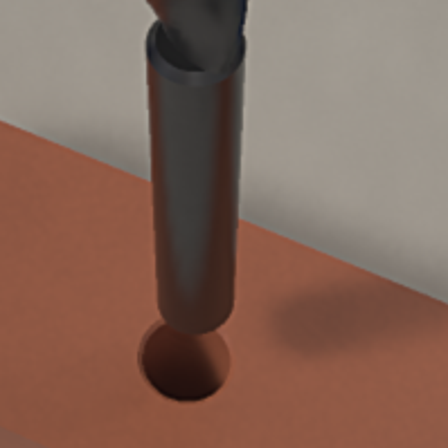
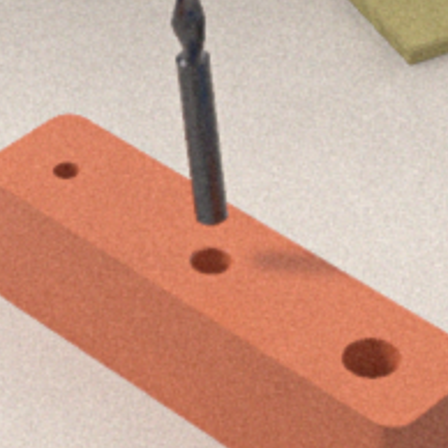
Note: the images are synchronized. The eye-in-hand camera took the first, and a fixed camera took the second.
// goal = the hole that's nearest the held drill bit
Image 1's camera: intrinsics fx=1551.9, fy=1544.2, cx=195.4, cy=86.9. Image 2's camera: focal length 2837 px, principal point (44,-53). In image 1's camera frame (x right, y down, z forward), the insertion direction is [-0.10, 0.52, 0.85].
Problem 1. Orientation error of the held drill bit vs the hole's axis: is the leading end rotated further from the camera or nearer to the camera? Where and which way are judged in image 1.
Nearer
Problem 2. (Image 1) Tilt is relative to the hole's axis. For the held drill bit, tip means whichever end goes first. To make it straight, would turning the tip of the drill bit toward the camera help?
No
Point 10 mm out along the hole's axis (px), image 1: (199,309)
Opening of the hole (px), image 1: (186,358)
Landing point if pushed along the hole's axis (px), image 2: (213,256)
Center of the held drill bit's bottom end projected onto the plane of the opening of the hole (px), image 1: (185,345)
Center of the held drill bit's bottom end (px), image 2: (212,218)
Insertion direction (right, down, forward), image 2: [0.06, 0.82, 0.57]
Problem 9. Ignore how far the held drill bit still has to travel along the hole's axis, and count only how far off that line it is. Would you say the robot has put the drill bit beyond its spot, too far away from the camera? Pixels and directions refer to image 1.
Yes
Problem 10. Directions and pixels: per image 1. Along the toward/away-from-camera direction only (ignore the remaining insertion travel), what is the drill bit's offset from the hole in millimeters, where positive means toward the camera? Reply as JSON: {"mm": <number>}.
{"mm": -1}
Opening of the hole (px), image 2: (211,259)
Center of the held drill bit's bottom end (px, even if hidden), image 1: (195,302)
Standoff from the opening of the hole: 9 mm
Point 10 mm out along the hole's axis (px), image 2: (210,216)
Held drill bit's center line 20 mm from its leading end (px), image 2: (200,124)
